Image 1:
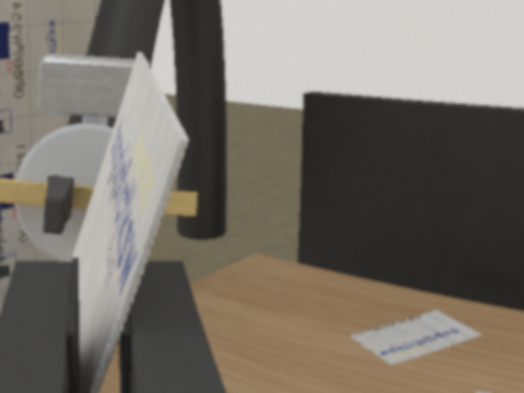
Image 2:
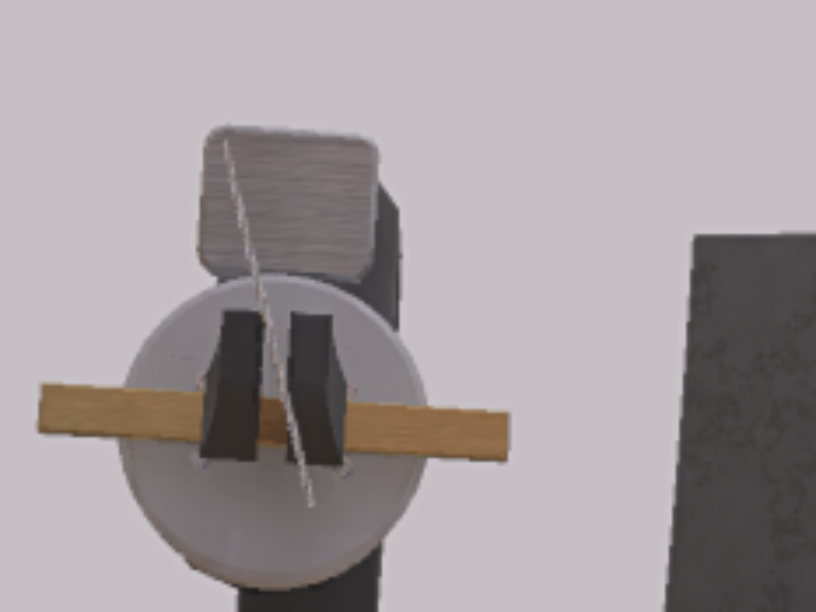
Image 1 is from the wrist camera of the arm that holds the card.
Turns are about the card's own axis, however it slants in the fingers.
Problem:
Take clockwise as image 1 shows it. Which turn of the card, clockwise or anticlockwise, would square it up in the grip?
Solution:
anticlockwise
